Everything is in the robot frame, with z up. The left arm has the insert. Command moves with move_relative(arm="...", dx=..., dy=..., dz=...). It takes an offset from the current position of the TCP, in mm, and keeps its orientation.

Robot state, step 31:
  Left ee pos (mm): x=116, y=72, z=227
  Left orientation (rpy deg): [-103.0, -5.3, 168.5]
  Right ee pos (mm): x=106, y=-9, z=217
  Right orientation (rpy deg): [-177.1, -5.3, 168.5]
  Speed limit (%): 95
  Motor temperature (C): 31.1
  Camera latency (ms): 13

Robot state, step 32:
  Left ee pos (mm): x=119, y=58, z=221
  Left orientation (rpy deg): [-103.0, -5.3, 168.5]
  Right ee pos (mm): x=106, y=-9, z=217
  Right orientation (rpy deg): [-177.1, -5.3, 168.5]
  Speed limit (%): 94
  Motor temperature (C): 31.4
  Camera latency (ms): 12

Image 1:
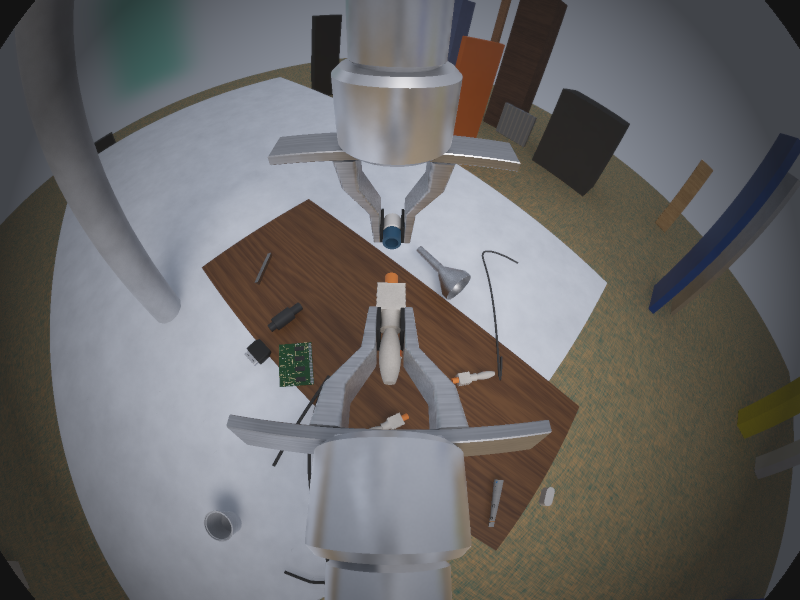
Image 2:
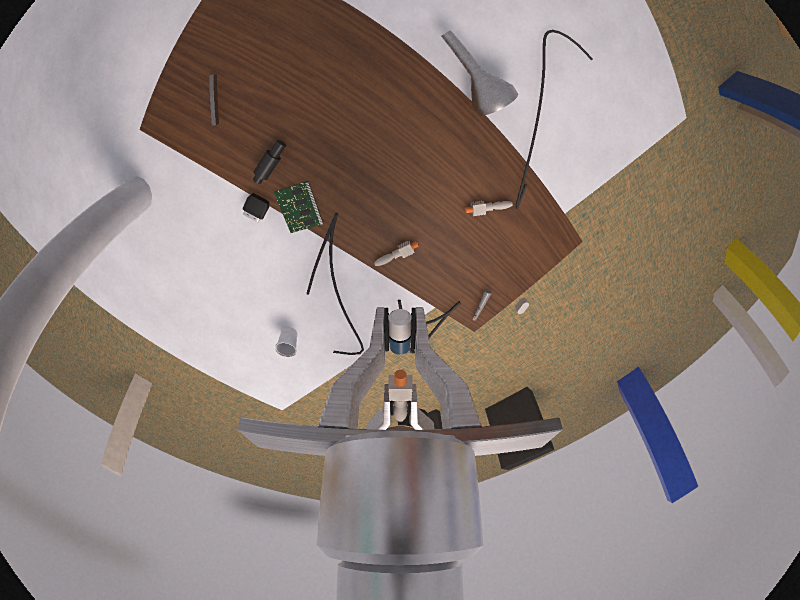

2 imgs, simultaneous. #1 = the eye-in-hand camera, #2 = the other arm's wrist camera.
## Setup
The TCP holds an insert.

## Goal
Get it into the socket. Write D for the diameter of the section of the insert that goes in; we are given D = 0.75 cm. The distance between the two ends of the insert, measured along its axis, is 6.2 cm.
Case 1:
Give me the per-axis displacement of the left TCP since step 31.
x=3, y=-14, z=-6
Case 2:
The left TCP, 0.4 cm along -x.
move_relative(arm="left", dx=-4, dy=0, dz=0)
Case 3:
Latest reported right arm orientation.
[-177.1, -5.3, 168.5]
